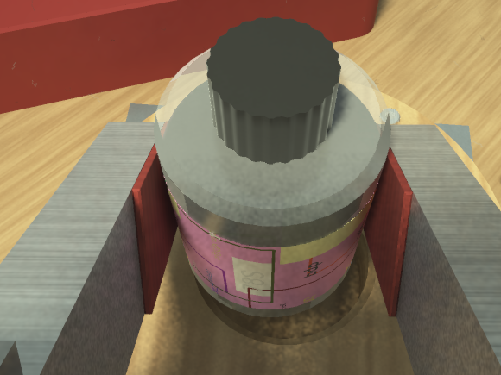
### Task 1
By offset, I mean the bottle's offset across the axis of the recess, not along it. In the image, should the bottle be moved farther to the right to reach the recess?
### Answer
Yes
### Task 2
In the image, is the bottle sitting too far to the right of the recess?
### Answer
No
